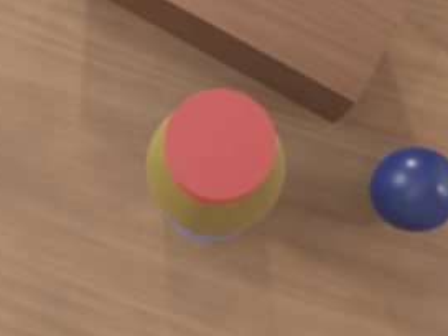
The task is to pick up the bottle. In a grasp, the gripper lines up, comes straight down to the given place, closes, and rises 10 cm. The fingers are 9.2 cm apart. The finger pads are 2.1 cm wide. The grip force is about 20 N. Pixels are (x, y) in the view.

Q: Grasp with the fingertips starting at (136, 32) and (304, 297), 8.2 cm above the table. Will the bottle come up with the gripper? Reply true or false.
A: true
